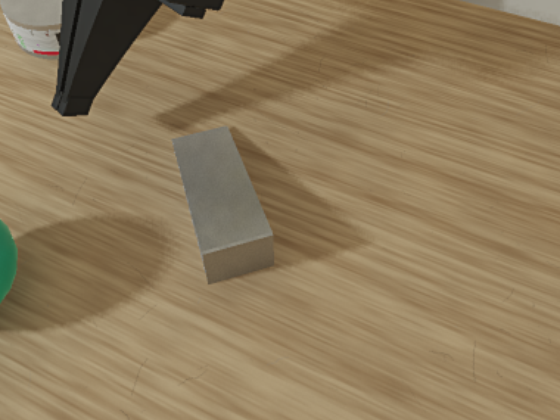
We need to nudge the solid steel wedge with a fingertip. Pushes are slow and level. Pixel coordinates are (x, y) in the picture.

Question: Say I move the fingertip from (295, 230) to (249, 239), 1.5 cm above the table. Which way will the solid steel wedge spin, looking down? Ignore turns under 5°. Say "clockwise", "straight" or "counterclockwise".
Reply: clockwise
